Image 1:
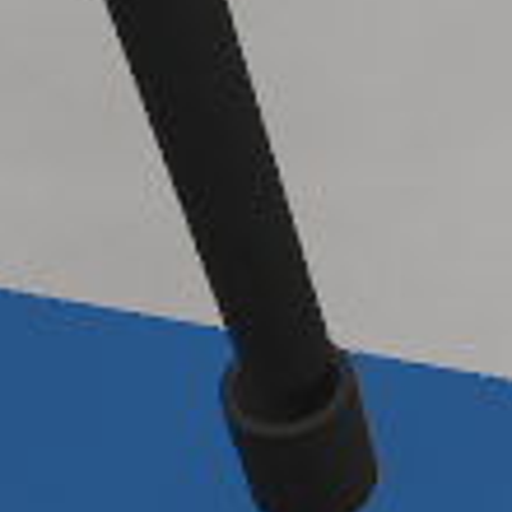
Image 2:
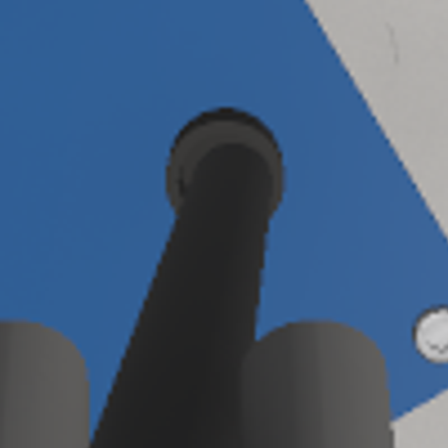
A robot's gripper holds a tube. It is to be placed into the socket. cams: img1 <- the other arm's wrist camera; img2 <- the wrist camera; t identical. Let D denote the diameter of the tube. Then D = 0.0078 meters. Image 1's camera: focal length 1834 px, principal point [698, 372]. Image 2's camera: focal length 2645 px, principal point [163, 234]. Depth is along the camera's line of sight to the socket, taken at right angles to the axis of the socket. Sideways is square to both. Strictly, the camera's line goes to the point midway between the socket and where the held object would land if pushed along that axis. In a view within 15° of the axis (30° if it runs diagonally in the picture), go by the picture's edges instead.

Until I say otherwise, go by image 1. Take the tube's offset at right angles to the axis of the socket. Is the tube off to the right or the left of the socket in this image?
The right
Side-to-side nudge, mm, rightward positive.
-1 mm
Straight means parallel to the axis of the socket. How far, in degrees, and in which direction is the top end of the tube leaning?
2° to the left
